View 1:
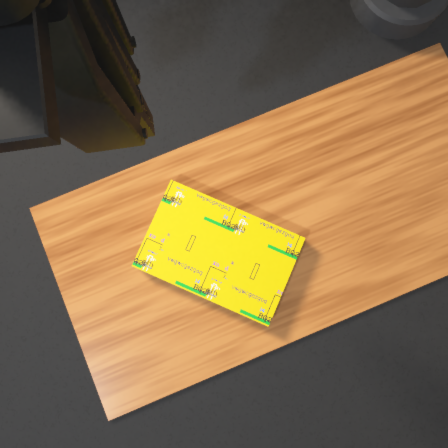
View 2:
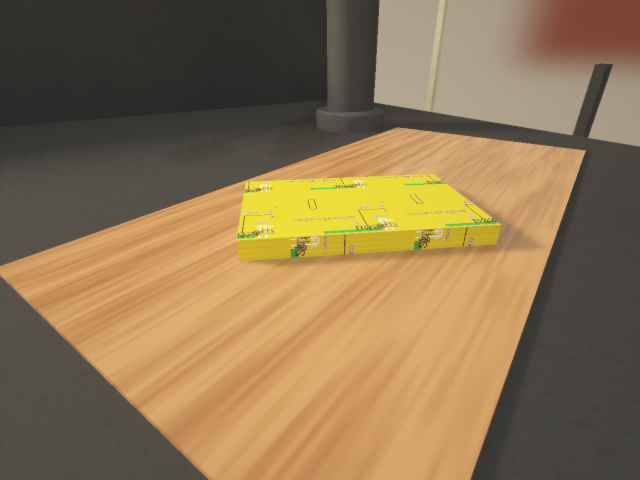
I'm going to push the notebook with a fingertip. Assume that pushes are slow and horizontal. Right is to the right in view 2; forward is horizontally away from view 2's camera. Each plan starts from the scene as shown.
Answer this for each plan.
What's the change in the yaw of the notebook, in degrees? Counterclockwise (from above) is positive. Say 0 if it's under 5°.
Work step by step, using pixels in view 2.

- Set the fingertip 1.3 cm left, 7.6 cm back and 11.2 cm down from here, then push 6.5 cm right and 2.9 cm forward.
Center of mass: (355, 209)
Path: (180, 243) to (312, 218)
The line of the push goes through the center of mass.
That leaves almost no lever to turn it.
Answer: 0

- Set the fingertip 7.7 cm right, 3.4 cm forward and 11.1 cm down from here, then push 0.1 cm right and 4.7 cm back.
Center of mass: (355, 209)
Path: (346, 173) to (353, 195)
Looking along the push, its line passes 0.2 cm left of the center of mass.
That leaves almost no lever to turn it.
Answer: 0
